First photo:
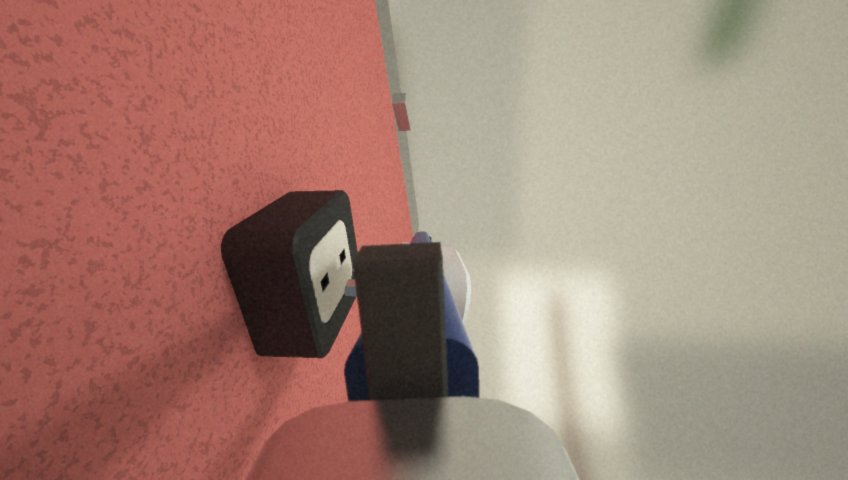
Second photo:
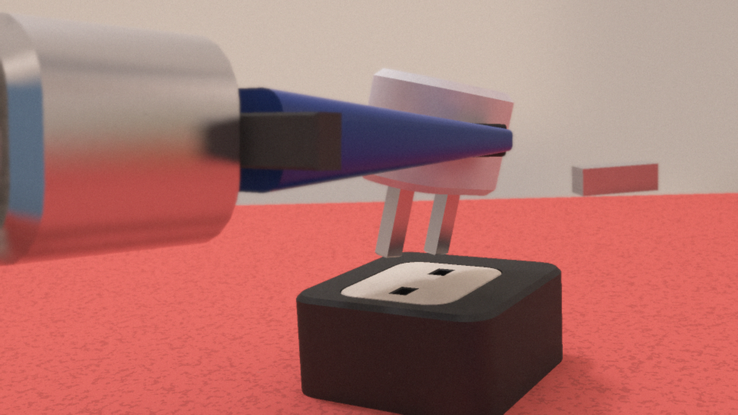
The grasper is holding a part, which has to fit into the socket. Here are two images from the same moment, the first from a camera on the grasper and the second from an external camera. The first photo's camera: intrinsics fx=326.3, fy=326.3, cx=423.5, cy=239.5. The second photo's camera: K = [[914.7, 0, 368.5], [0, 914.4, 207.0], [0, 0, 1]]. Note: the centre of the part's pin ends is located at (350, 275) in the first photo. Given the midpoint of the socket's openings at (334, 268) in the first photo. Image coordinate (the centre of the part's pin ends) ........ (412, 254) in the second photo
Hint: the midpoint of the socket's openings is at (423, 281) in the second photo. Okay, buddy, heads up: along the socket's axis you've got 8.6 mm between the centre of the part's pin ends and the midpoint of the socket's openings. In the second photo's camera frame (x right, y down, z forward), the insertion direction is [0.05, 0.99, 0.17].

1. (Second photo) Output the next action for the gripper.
Swing the part's back end 14° left and 2° towards the camera, pivoting on its leading end. Roll it 8° counterclockwise, as seen from its back end. Shift the part 2.5 mm right and 4.9 mm away from the camera. Then push it straight in.
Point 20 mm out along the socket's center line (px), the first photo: (379, 268)
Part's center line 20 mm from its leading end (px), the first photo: (398, 279)
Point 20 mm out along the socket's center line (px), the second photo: (420, 208)
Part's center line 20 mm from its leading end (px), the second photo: (427, 180)
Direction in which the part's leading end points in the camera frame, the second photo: [-0.19, 0.97, 0.13]
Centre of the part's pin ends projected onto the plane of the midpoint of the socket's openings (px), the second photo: (413, 286)
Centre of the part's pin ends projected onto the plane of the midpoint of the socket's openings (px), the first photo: (330, 275)
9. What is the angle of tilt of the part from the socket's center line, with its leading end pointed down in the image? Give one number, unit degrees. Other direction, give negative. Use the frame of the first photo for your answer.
-5
